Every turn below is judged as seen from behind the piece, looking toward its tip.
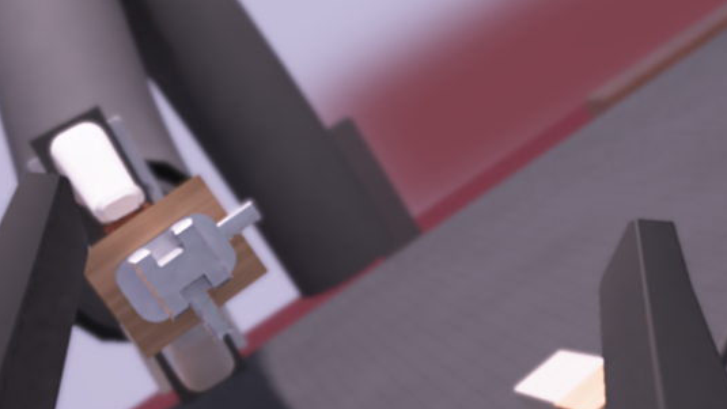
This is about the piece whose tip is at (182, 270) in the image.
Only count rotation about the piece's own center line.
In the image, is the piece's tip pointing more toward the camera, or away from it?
Toward
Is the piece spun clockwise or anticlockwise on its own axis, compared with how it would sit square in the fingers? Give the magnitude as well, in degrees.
Clockwise, 6°
